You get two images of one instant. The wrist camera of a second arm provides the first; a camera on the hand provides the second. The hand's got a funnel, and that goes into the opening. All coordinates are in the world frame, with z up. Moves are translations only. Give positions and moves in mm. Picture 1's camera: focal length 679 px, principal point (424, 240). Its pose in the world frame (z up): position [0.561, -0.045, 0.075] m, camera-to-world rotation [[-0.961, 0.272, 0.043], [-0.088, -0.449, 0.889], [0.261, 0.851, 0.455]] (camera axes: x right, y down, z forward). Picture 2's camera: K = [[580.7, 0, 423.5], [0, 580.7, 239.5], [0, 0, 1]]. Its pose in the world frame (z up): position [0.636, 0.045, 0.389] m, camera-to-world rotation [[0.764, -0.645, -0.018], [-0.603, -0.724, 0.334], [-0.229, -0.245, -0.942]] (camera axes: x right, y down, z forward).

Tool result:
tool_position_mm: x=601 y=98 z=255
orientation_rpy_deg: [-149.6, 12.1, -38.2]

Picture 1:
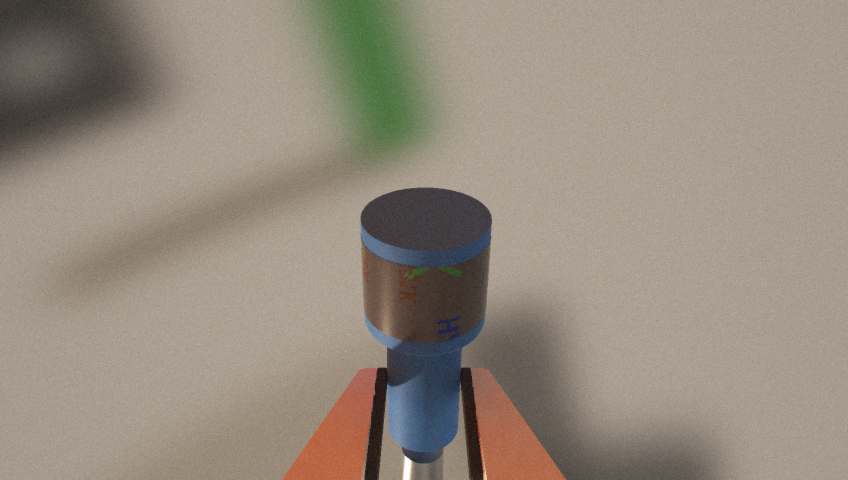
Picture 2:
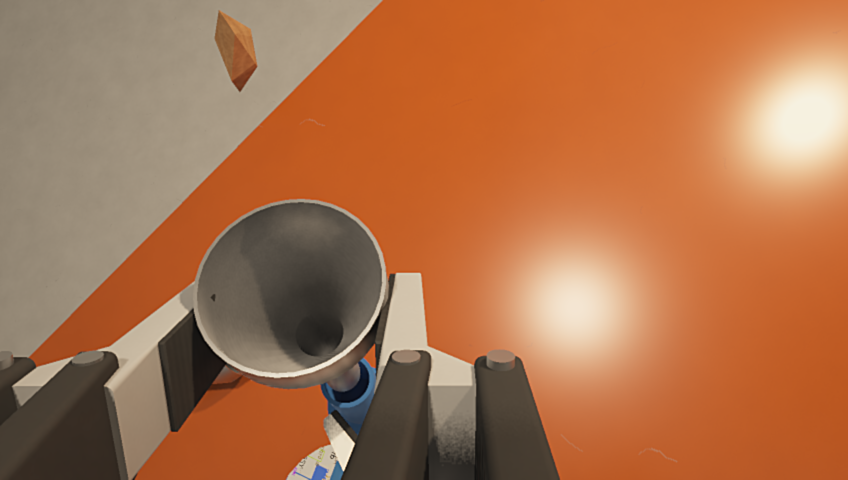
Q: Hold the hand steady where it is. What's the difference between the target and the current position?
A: x=0 y=0 z=0

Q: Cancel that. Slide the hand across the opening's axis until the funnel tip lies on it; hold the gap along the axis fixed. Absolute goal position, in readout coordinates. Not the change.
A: x=601 y=98 z=255
